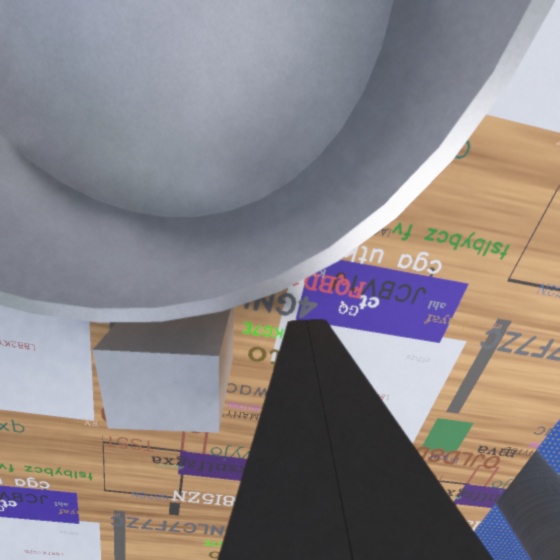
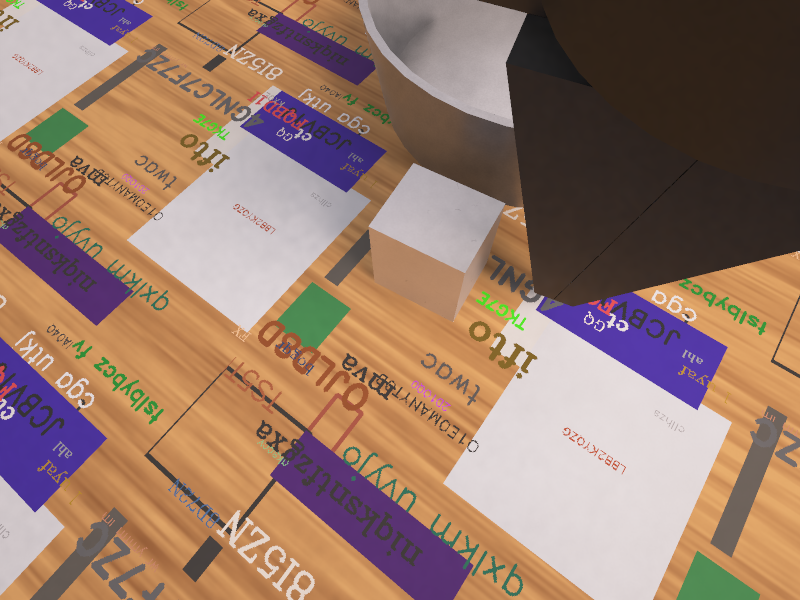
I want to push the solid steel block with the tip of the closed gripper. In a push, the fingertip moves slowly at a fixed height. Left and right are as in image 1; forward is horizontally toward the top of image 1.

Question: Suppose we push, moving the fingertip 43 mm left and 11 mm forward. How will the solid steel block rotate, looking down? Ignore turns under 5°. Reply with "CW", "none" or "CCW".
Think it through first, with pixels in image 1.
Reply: The push goes from [306, 326] to [190, 302].
In image 1, it goes mostly left.
The center of mass is at [178, 353]. Projected to the push's height, it's at [184, 341].
The push's line passes above the center of mass.
Pushing left, above the center of mass, turns it counterclockwise.
Answer: CCW
